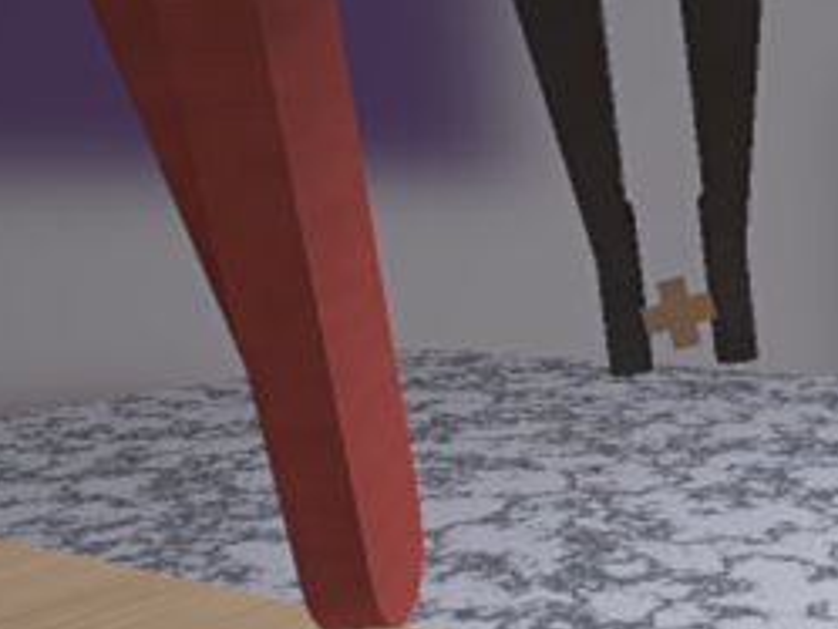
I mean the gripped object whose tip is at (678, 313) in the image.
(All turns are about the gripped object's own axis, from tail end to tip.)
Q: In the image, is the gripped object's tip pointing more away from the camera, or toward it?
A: toward
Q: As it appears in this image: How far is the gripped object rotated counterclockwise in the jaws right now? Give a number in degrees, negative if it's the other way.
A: 8.4
